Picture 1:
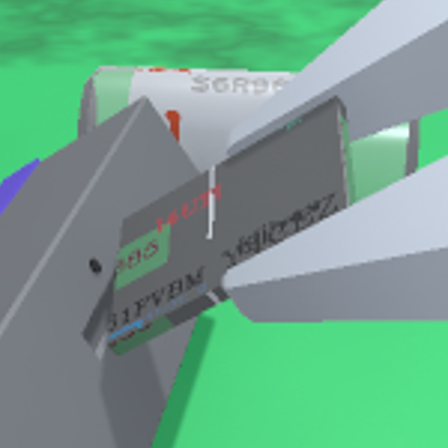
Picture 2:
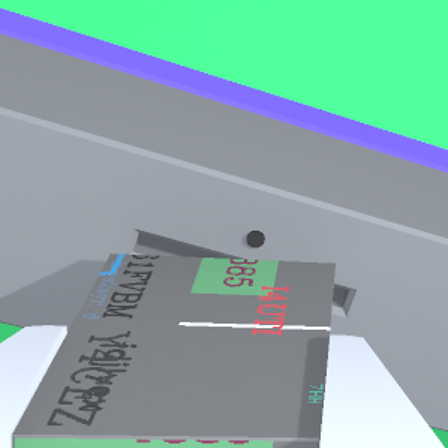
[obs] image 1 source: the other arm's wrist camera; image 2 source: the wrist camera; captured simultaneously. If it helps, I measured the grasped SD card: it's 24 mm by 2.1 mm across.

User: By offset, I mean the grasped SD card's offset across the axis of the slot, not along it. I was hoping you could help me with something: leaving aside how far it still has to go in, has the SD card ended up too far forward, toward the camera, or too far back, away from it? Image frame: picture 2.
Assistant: forward

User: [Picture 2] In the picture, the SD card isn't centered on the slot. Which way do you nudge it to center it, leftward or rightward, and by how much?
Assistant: Rightward, 2.1 mm

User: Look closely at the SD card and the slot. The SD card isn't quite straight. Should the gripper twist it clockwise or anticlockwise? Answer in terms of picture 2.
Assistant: clockwise

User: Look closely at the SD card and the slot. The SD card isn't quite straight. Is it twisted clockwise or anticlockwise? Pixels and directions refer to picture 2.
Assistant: anticlockwise
